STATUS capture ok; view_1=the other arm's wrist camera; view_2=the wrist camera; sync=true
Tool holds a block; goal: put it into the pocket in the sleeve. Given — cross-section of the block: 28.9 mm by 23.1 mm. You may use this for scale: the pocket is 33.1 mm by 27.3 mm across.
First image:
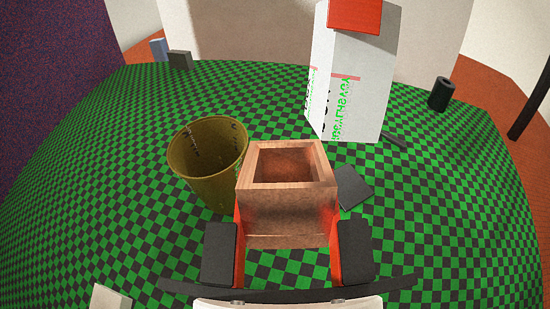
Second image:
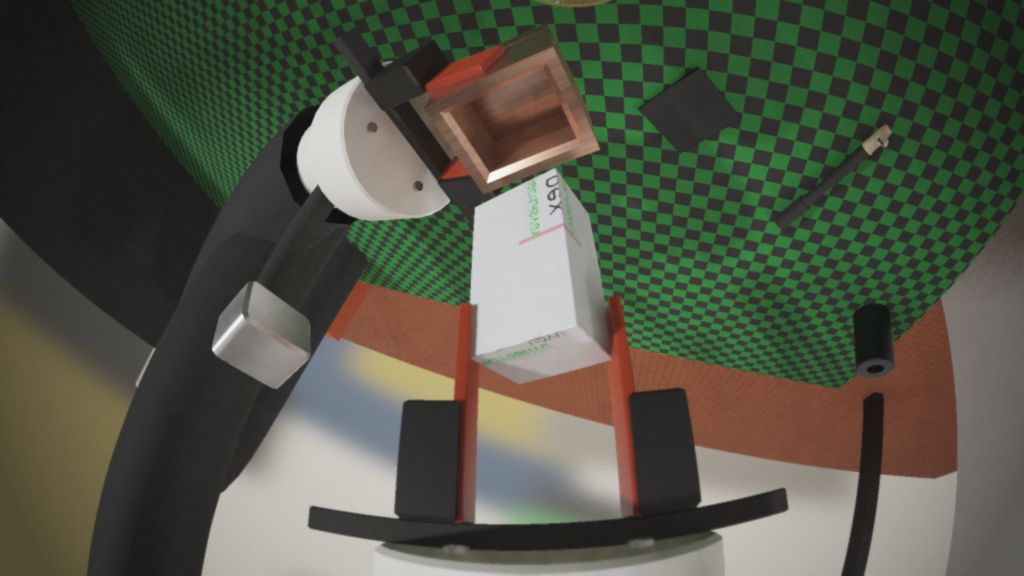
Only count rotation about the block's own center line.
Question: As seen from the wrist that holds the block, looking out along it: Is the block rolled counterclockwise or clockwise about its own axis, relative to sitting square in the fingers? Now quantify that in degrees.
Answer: 28° counterclockwise
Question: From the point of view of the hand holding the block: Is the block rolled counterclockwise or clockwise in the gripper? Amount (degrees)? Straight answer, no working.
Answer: 28° counterclockwise
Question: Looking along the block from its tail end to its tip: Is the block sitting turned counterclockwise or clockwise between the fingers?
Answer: Counterclockwise
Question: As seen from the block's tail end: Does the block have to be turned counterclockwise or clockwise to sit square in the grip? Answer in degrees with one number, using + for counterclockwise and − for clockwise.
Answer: -28
